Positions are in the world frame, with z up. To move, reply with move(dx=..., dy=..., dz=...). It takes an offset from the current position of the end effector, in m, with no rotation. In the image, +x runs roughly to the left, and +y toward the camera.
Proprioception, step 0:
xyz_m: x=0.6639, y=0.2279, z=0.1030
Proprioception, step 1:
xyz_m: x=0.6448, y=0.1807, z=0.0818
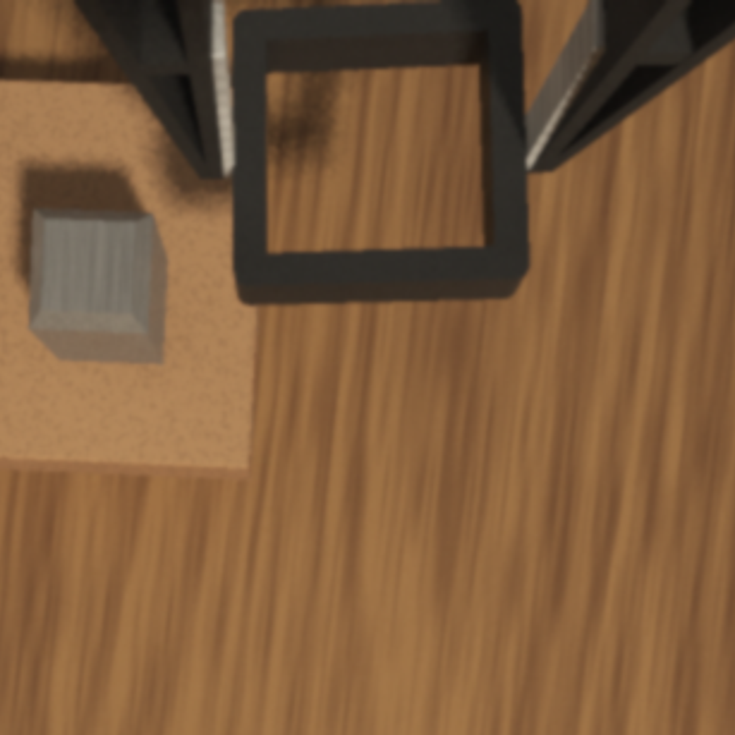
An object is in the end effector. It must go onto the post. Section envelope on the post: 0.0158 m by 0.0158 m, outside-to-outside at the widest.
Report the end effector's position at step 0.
x=0.6639, y=0.2279, z=0.1030
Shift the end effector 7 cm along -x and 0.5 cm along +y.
move(dx=-0.0700, dy=0.0050, dz=0.0000)
